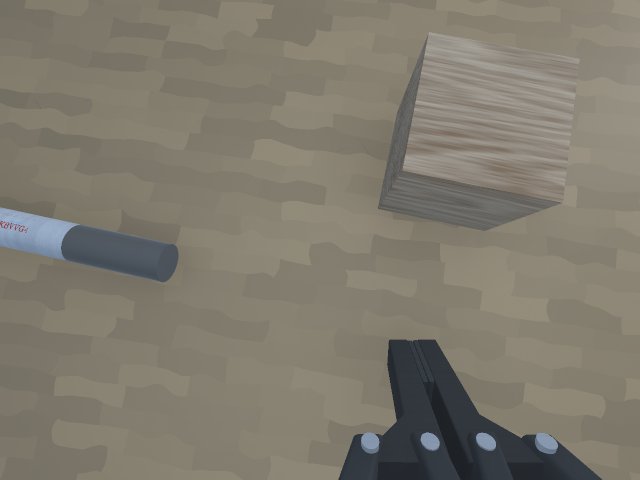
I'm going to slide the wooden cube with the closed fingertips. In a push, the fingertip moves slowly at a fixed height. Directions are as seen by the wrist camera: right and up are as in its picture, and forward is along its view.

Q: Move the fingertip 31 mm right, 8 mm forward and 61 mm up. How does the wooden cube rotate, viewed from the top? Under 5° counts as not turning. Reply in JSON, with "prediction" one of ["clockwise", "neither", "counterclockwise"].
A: {"prediction": "counterclockwise"}

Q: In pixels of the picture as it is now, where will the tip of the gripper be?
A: (479, 199)

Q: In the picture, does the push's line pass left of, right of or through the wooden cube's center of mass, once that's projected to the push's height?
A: Right of it
